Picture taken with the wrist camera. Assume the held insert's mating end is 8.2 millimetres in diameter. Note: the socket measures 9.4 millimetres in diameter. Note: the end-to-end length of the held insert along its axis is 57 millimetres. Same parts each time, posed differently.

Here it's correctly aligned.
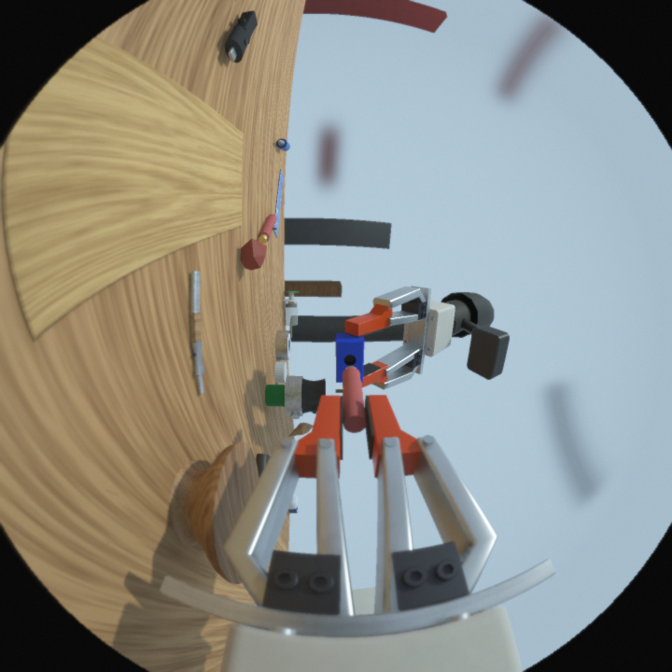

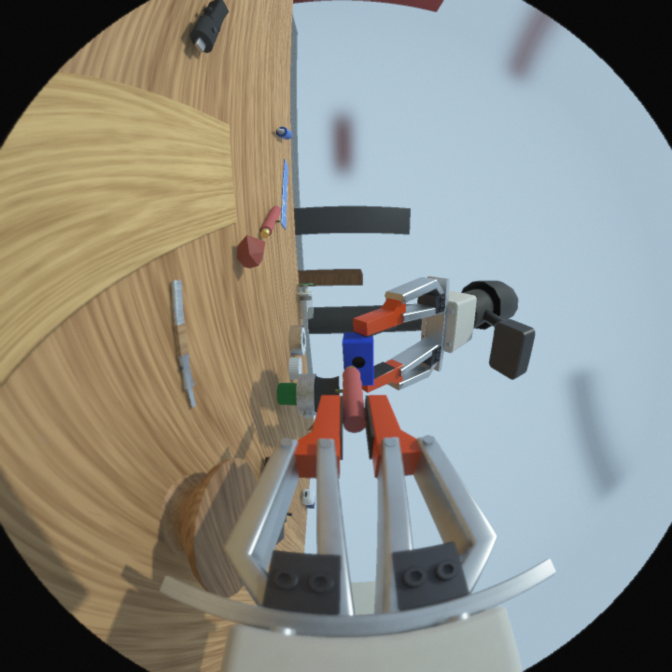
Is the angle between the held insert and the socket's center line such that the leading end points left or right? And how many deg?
left, 5°

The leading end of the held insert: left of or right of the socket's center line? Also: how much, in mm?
left, 4.9 mm

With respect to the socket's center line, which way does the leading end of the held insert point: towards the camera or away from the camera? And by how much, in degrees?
away, 3°

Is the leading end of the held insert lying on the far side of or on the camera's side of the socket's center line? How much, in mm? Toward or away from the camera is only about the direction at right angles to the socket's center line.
far side, 5.1 mm

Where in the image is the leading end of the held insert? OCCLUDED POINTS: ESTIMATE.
(350, 371)

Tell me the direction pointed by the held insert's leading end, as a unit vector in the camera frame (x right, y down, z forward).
[0.02, -0.32, 0.95]

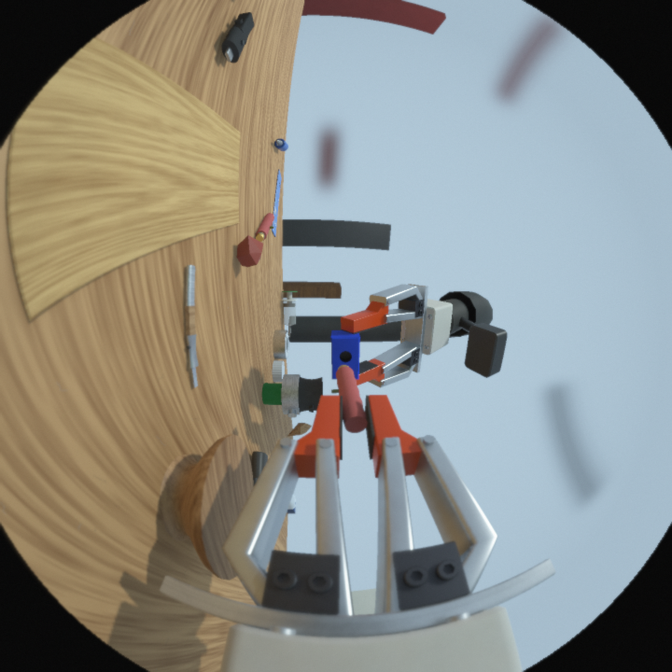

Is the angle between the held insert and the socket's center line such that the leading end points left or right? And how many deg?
left, 6°

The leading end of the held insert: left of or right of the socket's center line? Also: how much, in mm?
left, 1.7 mm

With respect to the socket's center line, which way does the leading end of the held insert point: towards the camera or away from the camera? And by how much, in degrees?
towards, 2°

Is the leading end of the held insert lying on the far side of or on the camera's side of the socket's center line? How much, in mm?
far side, 1.7 mm

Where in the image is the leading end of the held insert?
(343, 369)

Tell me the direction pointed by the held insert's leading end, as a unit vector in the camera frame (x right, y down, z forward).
[-0.08, -0.34, 0.94]

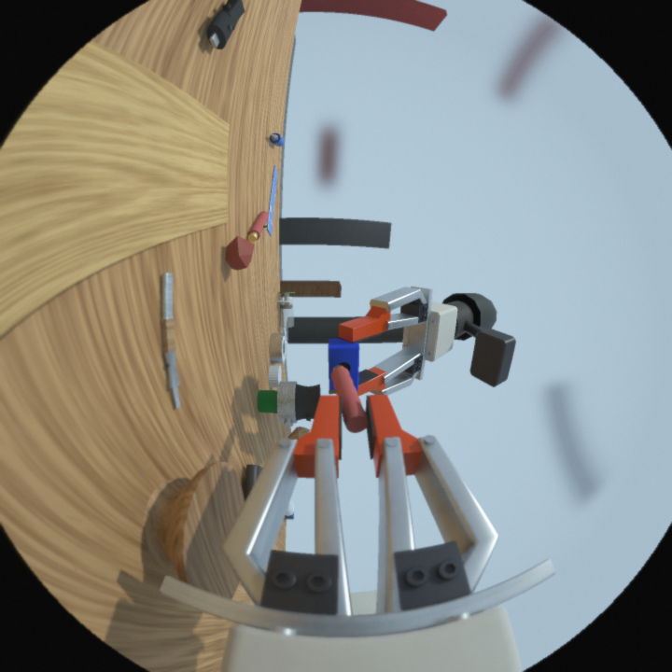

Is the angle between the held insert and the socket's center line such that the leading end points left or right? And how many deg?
left, 10°

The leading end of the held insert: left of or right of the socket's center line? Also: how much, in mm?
left, 3.7 mm

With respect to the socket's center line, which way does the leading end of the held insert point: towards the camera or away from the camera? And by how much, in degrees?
towards, 1°

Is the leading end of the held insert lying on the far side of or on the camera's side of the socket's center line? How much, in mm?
far side, 0.5 mm

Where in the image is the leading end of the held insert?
(338, 370)

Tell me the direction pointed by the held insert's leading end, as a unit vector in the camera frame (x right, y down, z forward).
[-0.15, -0.34, 0.93]

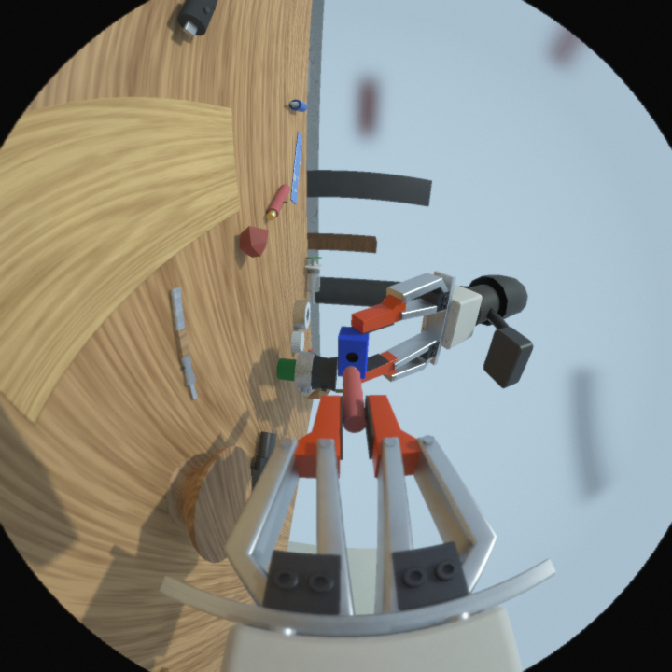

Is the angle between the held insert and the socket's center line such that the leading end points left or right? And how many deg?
left, 7°

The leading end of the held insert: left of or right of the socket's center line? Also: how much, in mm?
right, 0.9 mm

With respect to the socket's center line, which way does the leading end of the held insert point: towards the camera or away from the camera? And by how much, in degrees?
away, 13°

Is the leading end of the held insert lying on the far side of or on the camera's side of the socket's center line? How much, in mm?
far side, 2.9 mm

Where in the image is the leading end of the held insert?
(350, 371)

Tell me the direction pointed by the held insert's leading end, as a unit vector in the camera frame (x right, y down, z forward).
[0.02, -0.32, 0.95]

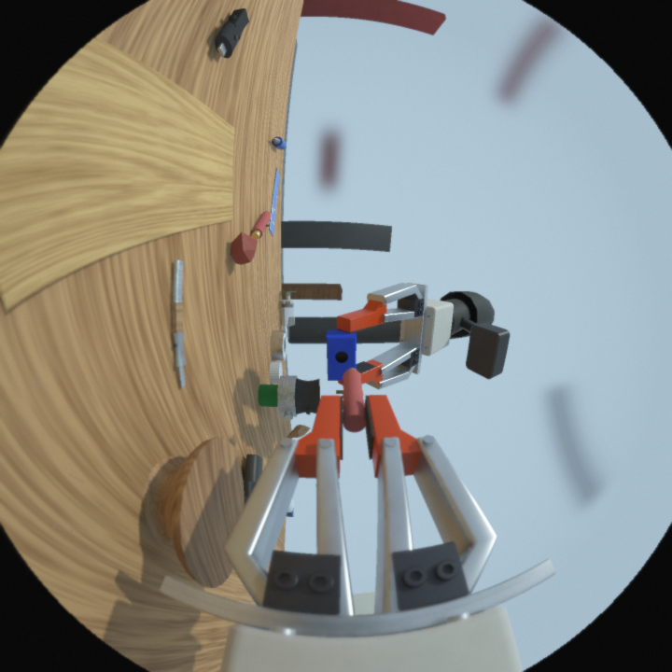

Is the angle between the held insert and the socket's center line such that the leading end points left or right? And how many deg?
0°

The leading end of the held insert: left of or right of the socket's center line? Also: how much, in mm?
right, 6.7 mm

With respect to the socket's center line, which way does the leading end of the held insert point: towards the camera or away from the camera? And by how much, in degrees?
away, 1°

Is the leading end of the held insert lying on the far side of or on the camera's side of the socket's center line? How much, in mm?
far side, 7.2 mm

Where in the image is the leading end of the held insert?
(351, 373)

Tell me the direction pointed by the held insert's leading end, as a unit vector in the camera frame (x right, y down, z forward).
[0.03, -0.29, 0.96]
